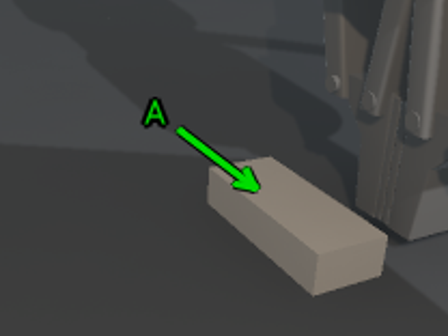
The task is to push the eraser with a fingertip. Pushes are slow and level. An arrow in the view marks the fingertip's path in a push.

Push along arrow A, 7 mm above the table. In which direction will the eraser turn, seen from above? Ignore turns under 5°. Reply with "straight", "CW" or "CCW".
straight
